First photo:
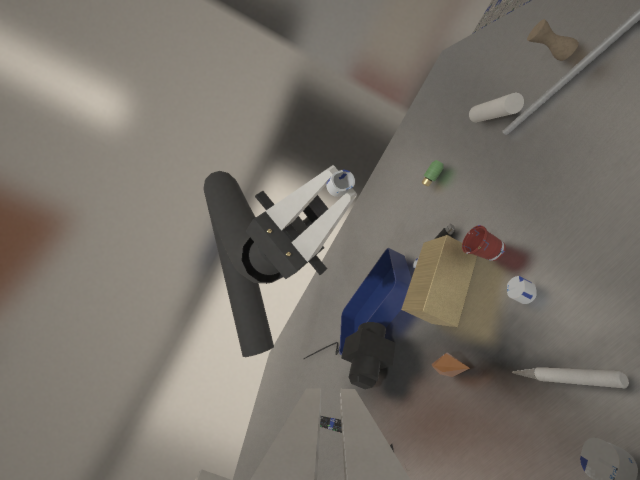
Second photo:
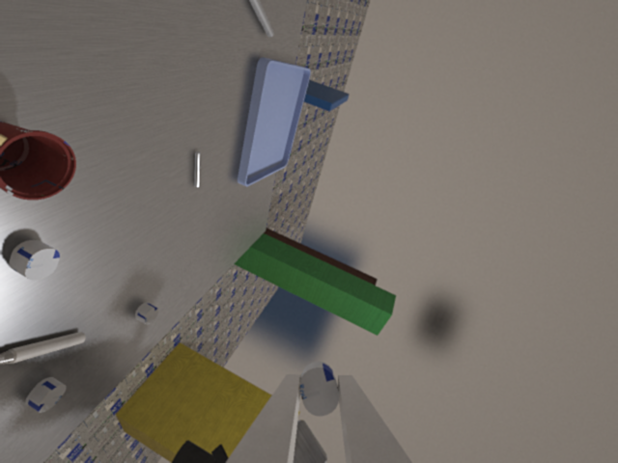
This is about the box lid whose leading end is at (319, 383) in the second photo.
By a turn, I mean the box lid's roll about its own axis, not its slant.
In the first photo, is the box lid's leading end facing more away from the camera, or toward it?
toward

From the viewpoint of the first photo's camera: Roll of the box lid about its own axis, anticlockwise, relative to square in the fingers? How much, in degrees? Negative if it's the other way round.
-16

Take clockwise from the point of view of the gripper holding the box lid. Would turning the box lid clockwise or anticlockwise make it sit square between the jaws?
clockwise

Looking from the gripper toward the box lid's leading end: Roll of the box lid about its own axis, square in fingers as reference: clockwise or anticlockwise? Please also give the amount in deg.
anticlockwise, 16 degrees

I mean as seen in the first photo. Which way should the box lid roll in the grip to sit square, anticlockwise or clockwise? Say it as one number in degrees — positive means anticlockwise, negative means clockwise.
16
